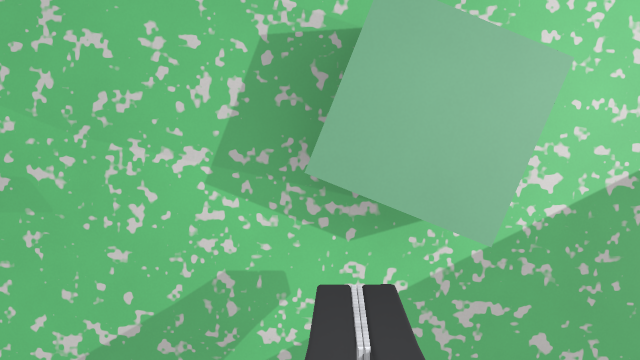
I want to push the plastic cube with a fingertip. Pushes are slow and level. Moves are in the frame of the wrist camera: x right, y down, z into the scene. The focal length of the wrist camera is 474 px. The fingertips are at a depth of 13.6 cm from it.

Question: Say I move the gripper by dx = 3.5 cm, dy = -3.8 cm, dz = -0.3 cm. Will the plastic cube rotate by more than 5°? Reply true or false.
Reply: true

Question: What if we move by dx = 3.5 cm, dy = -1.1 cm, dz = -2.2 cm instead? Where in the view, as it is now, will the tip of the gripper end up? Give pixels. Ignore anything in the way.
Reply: [507, 278]

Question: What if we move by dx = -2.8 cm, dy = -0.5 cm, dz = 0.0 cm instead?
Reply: [258, 282]

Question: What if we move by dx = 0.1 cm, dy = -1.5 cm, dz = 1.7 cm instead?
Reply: [353, 239]

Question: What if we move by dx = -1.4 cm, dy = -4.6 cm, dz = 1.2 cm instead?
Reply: [307, 142]

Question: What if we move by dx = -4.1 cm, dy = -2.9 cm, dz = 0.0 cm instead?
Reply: [211, 198]

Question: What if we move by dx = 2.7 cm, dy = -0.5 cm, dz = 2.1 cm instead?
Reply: [433, 267]
